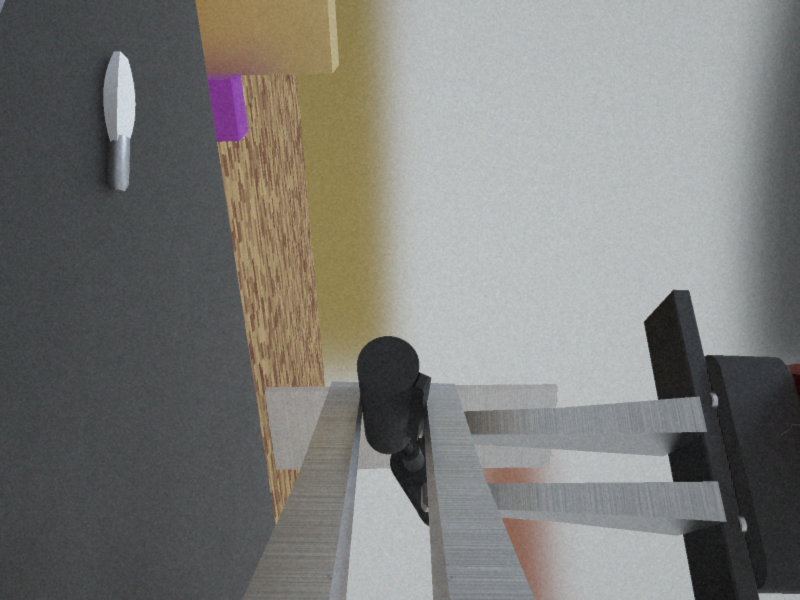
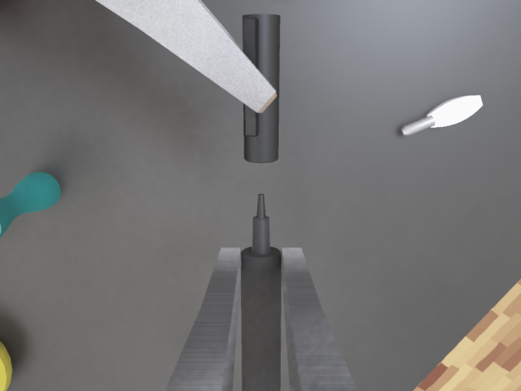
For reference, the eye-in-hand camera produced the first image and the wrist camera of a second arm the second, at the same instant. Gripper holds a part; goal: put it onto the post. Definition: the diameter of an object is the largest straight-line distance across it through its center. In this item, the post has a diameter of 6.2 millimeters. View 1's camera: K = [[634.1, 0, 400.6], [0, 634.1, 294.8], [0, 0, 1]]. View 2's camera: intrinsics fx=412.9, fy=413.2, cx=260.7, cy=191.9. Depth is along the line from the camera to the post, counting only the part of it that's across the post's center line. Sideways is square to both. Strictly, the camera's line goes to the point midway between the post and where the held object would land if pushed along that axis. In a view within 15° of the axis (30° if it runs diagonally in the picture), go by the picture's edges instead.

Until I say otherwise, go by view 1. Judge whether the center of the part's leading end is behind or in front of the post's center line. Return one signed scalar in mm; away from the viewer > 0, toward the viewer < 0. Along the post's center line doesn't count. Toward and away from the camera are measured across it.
1

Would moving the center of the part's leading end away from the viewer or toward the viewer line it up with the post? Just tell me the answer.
Toward

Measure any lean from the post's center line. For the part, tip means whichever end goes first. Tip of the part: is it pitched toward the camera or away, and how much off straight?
Away, 4°

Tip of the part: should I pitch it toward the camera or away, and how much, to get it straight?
Toward, 4°

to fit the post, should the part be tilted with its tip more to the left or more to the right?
right

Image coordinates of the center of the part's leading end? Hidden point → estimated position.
(388, 431)

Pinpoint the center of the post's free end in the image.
(405, 443)

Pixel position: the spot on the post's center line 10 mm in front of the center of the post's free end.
(400, 432)

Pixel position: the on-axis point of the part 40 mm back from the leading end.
(388, 372)

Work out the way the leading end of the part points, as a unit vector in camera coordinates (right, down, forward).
[-0.02, 0.46, 0.89]

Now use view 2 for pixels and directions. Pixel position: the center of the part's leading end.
(261, 159)

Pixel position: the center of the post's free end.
(261, 194)

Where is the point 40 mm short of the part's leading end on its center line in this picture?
(261, 29)

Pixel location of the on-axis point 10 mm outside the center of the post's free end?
(261, 164)

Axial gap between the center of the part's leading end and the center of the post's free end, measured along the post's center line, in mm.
11 mm

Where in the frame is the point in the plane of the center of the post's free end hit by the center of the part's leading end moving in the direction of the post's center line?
(261, 192)

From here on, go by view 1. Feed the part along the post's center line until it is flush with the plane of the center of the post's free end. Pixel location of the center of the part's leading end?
(394, 443)
